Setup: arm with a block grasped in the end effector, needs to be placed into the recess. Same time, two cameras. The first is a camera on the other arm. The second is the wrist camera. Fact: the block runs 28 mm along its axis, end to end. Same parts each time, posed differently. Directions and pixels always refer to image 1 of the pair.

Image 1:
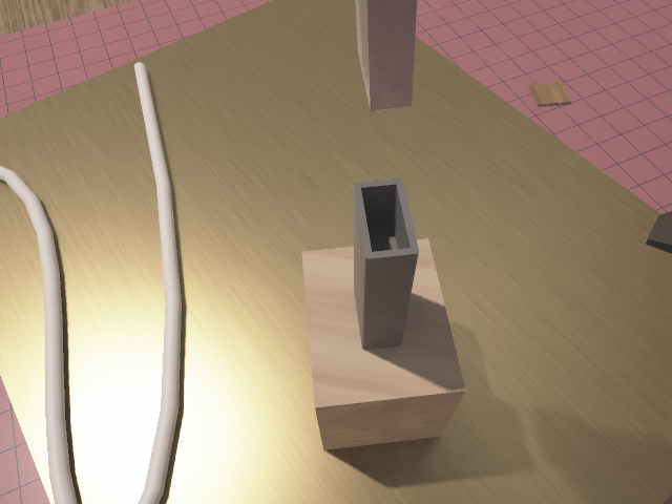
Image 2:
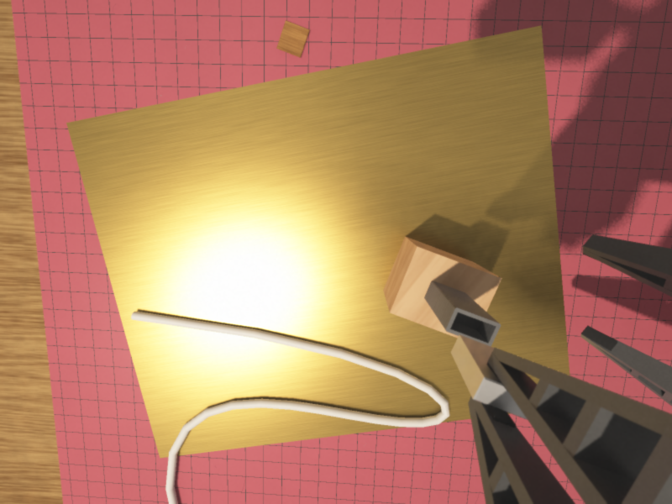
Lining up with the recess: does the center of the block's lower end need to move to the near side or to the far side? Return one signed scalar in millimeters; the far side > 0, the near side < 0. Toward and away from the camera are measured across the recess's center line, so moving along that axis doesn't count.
-9
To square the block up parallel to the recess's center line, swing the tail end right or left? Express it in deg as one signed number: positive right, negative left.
3
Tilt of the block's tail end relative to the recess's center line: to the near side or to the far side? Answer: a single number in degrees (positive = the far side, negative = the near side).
1
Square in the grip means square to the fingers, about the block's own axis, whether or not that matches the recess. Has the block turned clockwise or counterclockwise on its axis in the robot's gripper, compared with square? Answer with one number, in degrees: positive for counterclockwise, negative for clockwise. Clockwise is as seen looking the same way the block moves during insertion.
0
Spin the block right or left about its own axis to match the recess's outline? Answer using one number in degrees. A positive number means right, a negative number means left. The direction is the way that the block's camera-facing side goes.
0
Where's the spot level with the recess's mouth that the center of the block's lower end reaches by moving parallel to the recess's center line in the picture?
(377, 186)
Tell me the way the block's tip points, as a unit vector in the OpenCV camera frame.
[0.08, 0.57, 0.82]
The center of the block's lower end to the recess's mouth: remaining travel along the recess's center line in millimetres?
30 mm

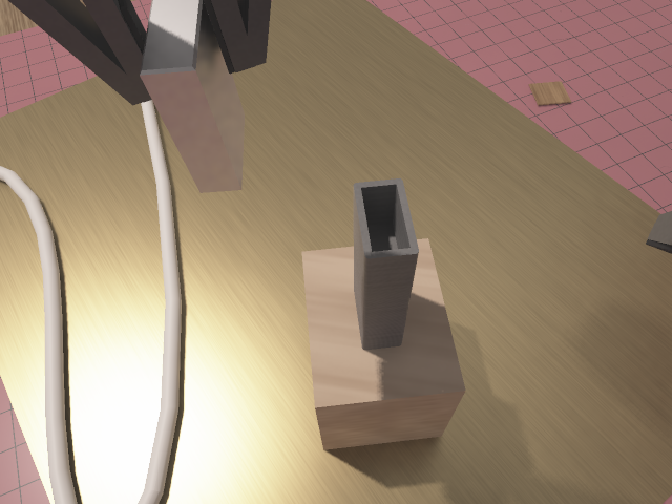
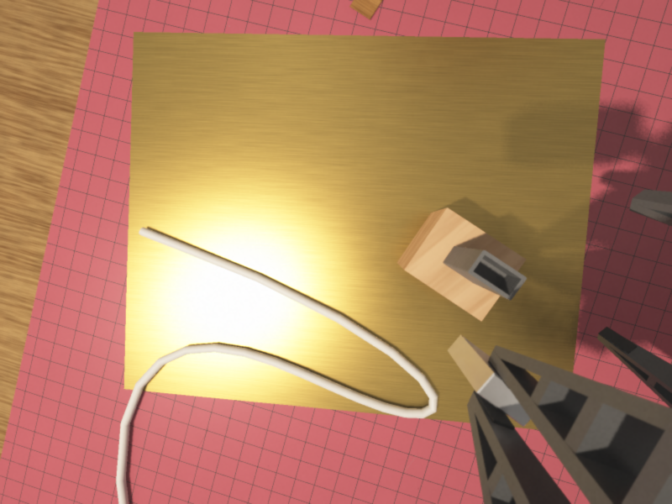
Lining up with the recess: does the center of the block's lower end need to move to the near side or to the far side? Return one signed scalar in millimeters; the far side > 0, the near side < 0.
0
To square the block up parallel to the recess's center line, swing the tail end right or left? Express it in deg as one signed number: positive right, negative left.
2
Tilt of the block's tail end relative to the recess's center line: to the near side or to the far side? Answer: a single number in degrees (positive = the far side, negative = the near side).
-6
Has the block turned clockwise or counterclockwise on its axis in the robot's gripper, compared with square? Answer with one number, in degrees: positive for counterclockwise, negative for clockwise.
-17
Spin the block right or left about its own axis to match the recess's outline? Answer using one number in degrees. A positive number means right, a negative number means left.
4
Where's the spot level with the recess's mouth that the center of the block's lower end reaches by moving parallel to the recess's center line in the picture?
(246, 232)
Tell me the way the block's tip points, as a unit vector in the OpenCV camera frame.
[0.06, 0.45, 0.89]
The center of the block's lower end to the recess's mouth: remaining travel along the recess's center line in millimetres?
25 mm

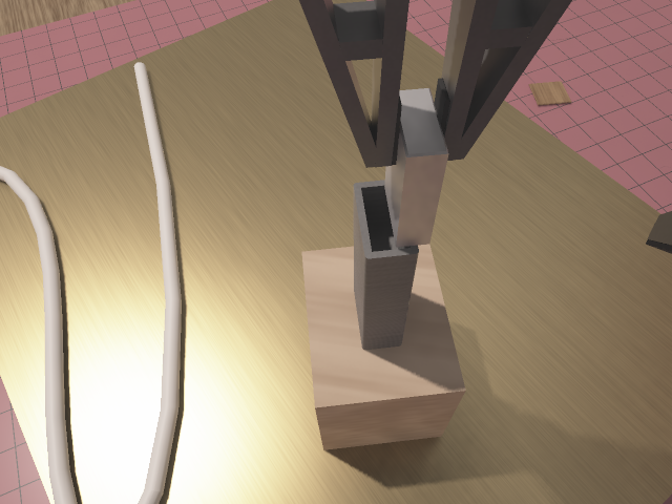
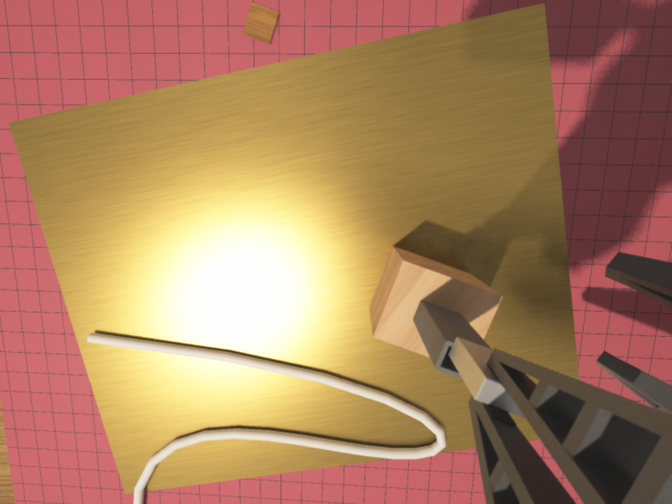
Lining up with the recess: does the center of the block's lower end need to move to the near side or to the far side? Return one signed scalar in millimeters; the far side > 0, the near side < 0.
-1
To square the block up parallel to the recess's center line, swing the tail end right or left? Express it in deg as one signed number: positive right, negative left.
0
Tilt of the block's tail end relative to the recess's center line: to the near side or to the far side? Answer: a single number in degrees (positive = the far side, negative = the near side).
0
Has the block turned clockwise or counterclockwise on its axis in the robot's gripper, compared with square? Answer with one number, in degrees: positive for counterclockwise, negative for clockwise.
0
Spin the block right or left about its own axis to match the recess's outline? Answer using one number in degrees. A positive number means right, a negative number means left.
1
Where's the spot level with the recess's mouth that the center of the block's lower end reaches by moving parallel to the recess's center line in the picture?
(406, 215)
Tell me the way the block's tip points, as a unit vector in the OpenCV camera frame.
[0.03, 0.55, 0.84]
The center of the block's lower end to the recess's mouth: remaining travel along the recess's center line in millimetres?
0 mm

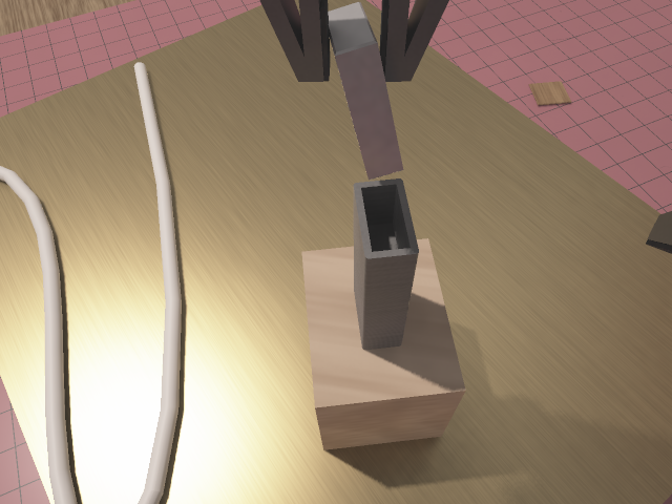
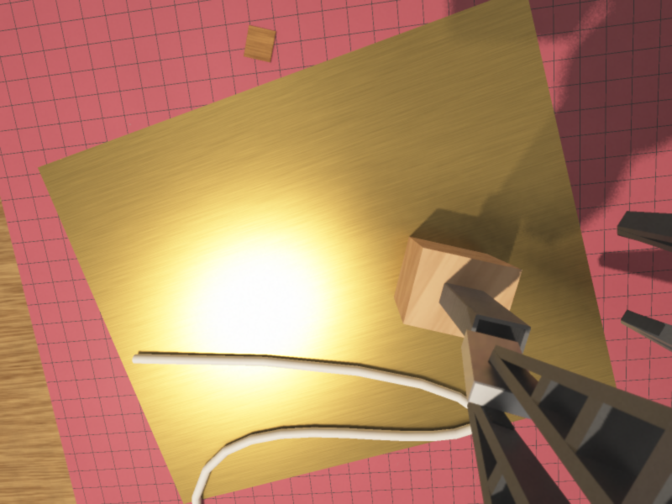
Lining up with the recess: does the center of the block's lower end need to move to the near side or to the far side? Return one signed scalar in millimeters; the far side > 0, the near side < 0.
-8
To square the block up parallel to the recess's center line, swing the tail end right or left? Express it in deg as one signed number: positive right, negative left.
13
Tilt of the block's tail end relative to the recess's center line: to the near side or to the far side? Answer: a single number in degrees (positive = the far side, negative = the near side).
7
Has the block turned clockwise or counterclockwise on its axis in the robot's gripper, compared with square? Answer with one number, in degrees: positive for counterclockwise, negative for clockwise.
10
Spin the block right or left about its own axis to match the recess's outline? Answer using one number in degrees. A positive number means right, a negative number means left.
-3
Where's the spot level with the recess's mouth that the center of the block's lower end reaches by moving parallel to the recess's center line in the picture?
(376, 188)
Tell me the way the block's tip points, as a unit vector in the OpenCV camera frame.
[0.25, 0.65, 0.72]
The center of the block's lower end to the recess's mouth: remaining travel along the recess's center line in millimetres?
12 mm
